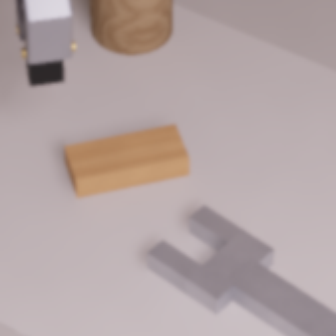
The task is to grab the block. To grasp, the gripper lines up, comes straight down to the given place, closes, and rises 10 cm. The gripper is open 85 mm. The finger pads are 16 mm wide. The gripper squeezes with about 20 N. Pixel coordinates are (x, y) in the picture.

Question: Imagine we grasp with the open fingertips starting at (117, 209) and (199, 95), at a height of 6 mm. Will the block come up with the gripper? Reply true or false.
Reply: true
